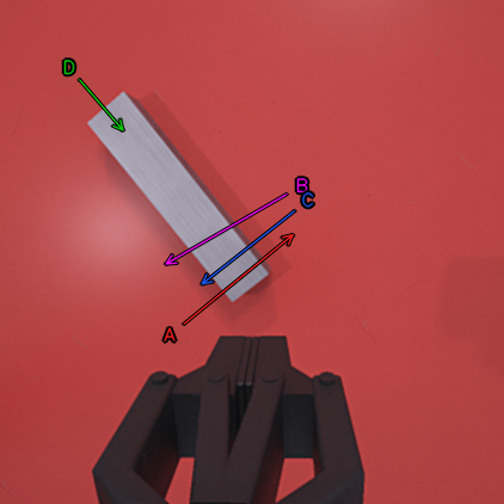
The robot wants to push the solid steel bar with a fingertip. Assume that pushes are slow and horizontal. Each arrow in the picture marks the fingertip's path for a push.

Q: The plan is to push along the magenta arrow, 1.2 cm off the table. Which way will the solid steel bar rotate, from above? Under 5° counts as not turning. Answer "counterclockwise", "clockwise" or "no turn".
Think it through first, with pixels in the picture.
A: The push goes from (286, 194) to (166, 263).
In the picture, it goes mostly left.
The center of mass is at (184, 199).
The push's line passes below the center of mass.
Pushing left, below the center of mass, turns it clockwise.
Answer: clockwise
